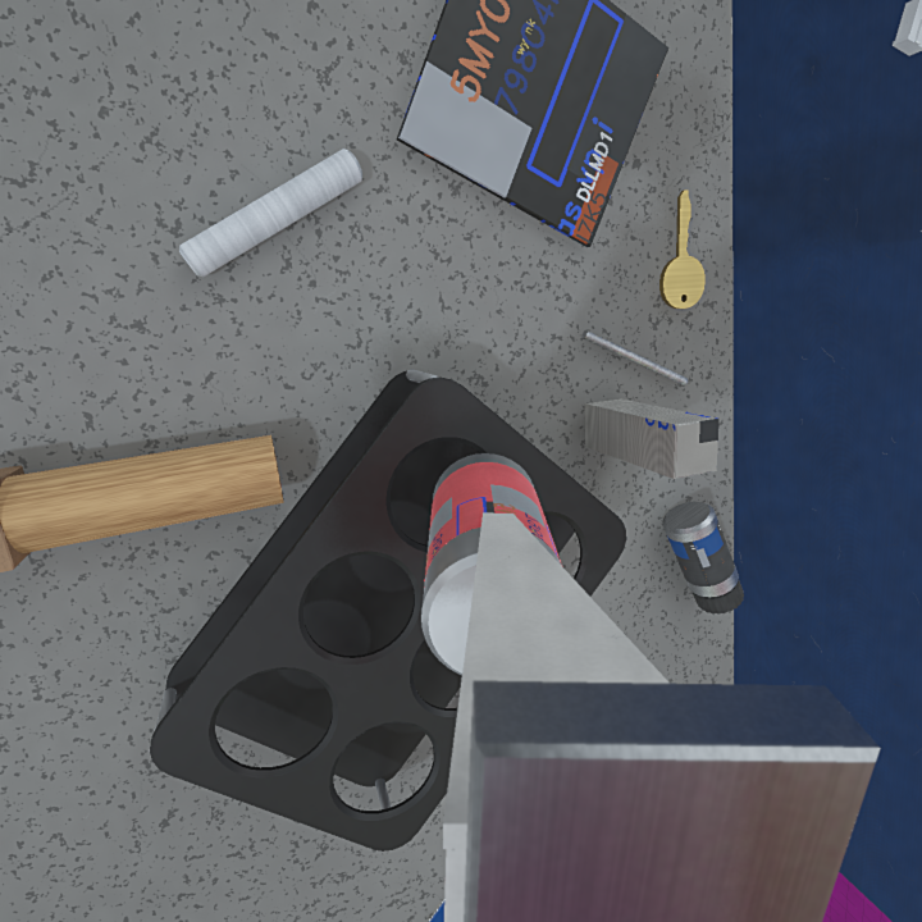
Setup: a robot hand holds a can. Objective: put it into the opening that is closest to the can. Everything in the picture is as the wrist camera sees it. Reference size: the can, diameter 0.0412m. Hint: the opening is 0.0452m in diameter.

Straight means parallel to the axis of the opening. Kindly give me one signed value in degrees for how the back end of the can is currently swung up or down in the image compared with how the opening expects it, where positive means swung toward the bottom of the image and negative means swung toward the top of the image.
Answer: +5.6°
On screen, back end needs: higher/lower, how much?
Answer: Higher, 5.6°
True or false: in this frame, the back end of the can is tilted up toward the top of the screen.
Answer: False
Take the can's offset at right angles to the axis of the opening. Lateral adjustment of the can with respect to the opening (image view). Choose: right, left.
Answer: Left
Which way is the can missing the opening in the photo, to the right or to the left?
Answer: It's missing it to the right.
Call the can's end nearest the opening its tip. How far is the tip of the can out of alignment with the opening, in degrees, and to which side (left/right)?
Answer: 18.7 degrees, right
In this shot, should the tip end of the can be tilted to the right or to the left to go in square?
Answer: It should be tilted to the left.
